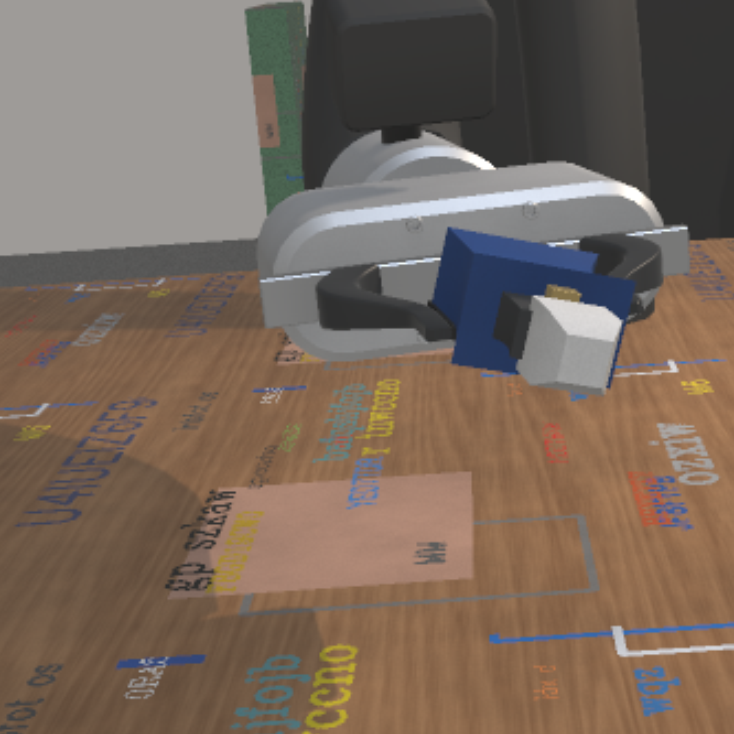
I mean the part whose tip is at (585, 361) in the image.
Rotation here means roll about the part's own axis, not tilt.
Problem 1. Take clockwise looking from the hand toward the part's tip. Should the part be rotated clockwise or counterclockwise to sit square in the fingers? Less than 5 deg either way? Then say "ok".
Clockwise
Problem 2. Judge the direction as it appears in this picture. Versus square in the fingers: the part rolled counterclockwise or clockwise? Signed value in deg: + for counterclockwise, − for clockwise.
-17
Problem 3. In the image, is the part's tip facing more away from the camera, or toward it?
Toward
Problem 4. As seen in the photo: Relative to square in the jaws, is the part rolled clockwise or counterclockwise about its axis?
Clockwise
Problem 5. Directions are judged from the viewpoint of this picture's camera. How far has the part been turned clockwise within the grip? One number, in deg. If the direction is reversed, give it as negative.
17
